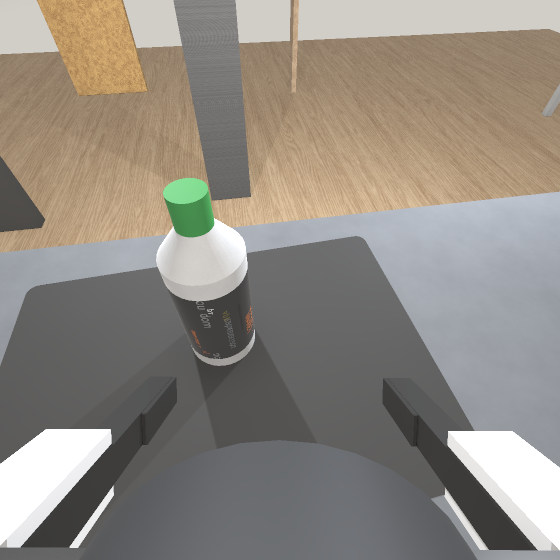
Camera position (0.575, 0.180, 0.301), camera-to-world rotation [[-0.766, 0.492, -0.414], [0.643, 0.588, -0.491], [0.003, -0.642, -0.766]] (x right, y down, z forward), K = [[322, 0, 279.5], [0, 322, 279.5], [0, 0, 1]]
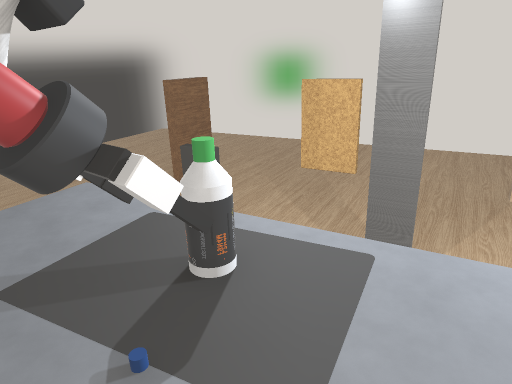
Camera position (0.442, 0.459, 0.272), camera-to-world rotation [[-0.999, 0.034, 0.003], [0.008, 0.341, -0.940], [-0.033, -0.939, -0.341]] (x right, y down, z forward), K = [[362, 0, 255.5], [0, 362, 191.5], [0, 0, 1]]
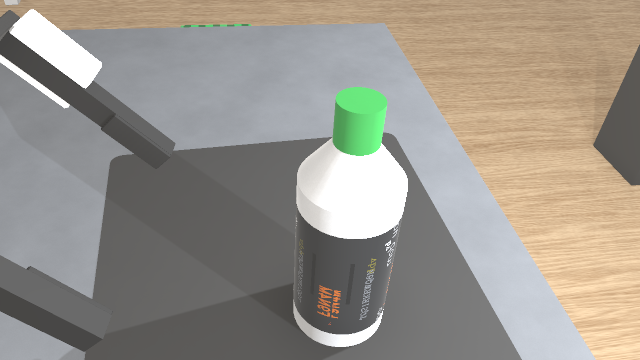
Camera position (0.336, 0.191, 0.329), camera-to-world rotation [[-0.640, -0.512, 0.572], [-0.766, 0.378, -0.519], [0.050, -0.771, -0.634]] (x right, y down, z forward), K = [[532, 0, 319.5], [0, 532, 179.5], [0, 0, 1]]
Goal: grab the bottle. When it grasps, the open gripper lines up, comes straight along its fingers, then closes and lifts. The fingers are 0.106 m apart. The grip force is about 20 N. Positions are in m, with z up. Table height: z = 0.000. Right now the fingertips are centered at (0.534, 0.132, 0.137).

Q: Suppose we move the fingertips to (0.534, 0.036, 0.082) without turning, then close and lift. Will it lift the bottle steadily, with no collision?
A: No.

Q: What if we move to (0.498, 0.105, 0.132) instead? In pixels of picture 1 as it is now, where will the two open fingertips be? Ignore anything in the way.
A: (211, 323) and (382, 324)

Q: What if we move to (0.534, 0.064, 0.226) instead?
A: (43, 180) and (302, 181)
